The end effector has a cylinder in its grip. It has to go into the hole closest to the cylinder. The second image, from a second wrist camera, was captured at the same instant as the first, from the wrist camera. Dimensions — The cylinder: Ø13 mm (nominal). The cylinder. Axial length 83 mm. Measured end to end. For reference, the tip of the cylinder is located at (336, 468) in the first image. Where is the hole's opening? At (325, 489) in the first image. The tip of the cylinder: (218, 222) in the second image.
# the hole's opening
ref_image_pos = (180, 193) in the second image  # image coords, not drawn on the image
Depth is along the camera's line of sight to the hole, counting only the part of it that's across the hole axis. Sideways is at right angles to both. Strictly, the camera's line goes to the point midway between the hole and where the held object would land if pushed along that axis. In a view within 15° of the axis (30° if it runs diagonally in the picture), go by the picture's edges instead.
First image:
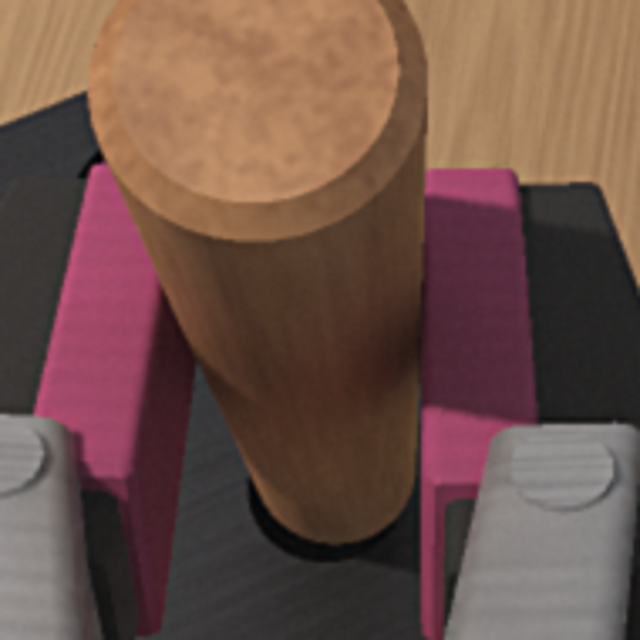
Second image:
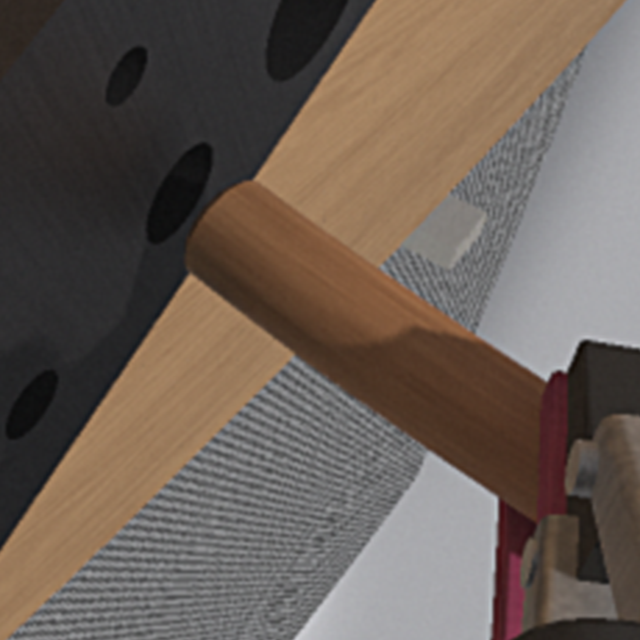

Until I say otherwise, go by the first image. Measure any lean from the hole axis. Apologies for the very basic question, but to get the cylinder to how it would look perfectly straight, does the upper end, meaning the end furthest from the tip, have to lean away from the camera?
Yes
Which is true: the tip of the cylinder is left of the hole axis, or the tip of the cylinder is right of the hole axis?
Right
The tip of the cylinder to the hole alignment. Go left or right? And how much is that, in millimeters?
Left, 1.1 mm
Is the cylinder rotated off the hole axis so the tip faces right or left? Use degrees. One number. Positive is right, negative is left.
1
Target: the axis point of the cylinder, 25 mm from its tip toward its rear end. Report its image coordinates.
(322, 403)
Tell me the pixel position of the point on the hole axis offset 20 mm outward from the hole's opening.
(314, 403)
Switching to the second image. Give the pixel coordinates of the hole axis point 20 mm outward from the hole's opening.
(332, 280)
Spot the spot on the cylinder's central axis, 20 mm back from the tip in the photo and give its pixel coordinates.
(357, 325)
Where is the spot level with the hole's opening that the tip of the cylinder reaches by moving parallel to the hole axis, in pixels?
(179, 199)
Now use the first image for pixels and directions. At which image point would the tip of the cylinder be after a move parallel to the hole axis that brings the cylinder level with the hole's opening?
(338, 488)
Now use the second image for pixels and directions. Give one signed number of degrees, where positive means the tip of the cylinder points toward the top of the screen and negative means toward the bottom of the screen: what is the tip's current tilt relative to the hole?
7
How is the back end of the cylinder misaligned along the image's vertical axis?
Tilted down
